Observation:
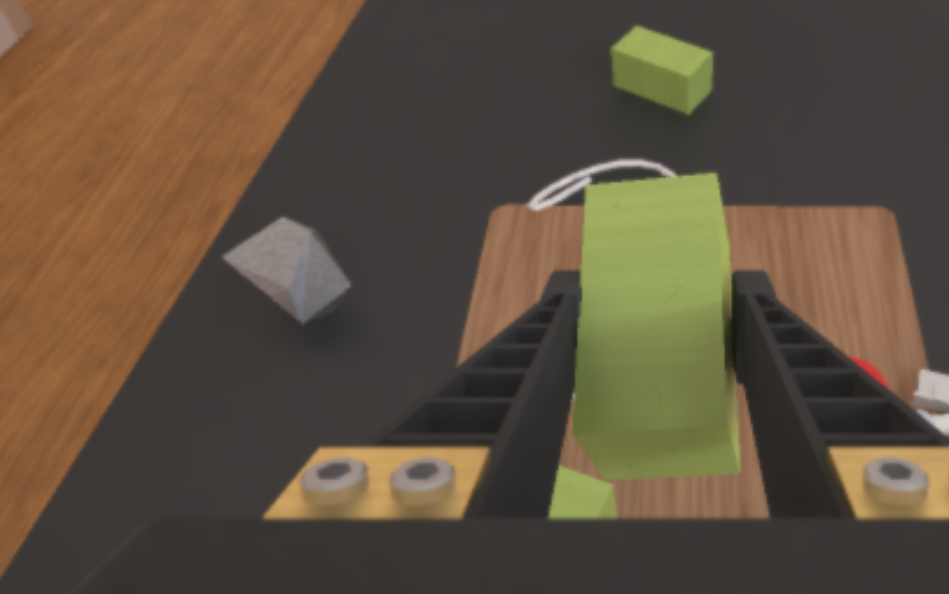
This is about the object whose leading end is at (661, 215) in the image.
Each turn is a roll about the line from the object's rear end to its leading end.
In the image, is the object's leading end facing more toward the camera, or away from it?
away
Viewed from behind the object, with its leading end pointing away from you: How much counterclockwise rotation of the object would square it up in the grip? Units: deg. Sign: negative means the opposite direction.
-9
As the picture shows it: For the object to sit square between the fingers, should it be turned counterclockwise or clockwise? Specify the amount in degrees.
9° clockwise
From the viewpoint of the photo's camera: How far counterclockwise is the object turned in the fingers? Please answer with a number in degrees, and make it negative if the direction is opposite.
9
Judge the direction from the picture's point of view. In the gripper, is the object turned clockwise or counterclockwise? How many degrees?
9° counterclockwise
